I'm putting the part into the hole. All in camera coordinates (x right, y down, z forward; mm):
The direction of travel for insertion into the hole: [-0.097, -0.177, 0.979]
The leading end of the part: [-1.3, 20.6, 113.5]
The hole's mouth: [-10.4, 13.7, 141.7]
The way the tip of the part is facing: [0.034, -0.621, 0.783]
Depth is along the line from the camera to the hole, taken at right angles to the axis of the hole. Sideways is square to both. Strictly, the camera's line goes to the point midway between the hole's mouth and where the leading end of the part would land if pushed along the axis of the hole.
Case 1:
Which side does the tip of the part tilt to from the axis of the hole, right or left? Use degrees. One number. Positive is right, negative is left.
+11

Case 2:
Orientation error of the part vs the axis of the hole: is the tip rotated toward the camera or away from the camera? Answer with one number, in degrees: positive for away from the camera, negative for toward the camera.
-27

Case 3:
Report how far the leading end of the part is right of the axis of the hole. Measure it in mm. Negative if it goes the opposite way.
+5.9

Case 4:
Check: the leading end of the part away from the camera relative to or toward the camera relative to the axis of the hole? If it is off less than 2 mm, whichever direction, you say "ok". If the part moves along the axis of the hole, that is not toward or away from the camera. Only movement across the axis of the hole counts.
Away
